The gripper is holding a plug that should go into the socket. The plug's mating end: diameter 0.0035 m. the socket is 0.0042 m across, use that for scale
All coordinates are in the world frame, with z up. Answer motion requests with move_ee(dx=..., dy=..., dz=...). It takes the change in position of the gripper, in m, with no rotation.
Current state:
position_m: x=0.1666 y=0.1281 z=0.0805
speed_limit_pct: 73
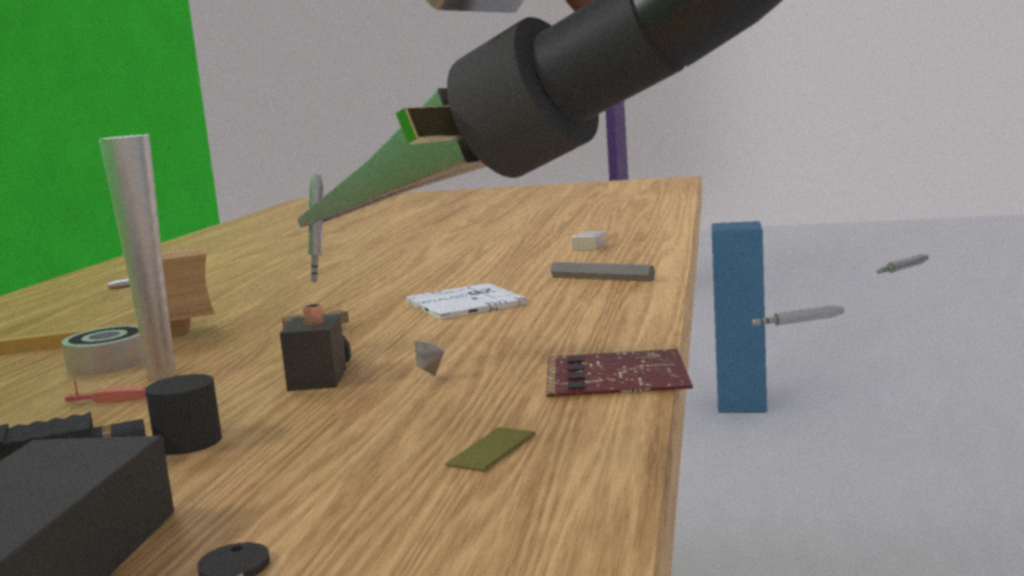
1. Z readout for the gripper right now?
0.0805
